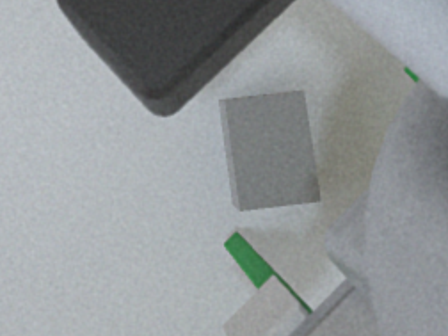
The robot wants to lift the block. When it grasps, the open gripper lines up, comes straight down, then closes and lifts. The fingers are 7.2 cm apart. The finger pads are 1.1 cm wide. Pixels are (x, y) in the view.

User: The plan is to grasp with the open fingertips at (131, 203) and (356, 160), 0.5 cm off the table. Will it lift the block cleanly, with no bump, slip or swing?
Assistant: Yes.
